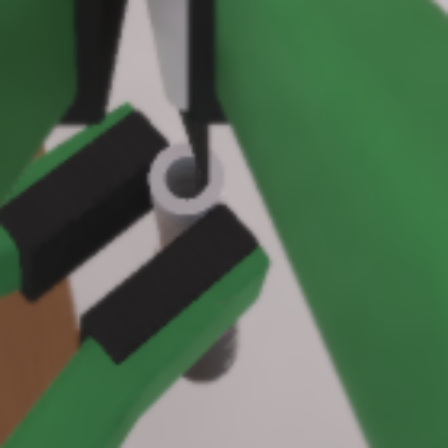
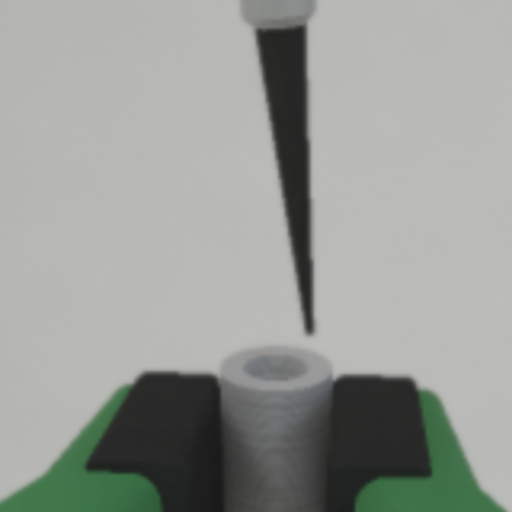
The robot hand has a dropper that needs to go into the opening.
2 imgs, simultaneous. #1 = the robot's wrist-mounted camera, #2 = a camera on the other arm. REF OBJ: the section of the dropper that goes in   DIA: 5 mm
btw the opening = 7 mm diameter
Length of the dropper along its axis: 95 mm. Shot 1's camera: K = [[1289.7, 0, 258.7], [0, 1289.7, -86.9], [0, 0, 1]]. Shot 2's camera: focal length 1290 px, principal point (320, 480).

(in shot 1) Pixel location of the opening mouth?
(186, 177)
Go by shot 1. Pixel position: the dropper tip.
(206, 182)
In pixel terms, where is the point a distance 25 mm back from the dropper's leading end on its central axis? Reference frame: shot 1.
(194, 110)
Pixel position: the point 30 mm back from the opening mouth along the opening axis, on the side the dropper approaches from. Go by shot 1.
(180, 108)
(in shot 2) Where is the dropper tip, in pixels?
(310, 334)
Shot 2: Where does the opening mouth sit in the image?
(276, 367)
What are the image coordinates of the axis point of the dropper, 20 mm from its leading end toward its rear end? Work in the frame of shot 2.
(291, 143)
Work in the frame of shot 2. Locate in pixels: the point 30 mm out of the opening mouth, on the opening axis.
(275, 77)
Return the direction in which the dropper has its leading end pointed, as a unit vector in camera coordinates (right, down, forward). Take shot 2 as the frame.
[0.09, 0.89, 0.45]
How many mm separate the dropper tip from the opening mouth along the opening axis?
3.5 mm
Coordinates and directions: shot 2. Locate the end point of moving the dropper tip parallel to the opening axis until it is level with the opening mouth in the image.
(309, 364)
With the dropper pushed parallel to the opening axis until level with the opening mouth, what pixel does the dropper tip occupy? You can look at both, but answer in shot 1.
(206, 189)
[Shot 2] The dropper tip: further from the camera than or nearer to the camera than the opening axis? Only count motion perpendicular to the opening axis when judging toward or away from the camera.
further
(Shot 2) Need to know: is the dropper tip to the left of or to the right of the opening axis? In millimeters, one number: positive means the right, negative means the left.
3.6
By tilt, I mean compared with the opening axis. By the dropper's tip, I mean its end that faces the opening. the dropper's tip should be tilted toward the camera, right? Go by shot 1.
no
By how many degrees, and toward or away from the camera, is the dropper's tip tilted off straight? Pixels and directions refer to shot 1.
5 degrees, toward the camera.
